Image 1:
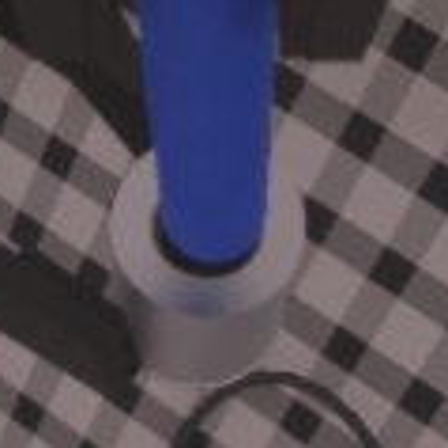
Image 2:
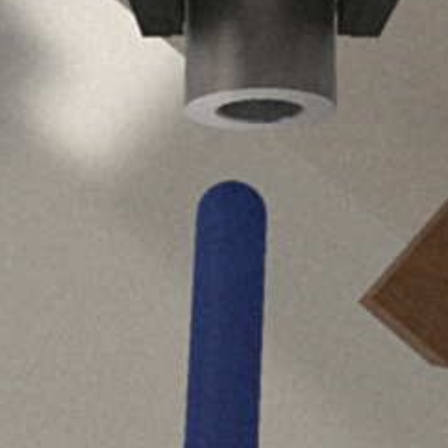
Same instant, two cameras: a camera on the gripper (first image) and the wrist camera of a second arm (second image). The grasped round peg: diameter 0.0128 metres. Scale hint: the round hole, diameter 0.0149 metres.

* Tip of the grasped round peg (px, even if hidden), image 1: (214, 230)
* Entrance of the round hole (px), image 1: (207, 224)
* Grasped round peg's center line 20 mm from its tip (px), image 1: (211, 152)
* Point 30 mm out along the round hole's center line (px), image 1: (222, 108)
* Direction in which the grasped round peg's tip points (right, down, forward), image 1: [0.08, 0.22, 0.97]
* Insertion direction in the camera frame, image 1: [0.01, 0.22, 0.98]
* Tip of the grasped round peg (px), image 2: (233, 181)
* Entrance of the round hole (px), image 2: (260, 111)
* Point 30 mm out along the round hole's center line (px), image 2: (260, 282)
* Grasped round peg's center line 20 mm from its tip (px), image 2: (228, 292)
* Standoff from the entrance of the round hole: 11.7 mm
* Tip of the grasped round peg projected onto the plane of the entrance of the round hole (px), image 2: (233, 118)
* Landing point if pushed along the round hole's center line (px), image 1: (209, 267)
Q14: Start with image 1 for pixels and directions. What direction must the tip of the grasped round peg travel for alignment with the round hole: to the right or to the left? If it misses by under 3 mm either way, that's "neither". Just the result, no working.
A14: neither
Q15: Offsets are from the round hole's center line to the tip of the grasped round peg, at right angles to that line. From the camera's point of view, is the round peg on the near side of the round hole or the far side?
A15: The near side.
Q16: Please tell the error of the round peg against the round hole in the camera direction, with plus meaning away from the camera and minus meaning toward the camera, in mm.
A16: -6.2 mm
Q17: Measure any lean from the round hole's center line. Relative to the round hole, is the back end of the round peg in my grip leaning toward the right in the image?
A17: No
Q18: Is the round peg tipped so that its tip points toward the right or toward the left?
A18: Its tip points toward the right.
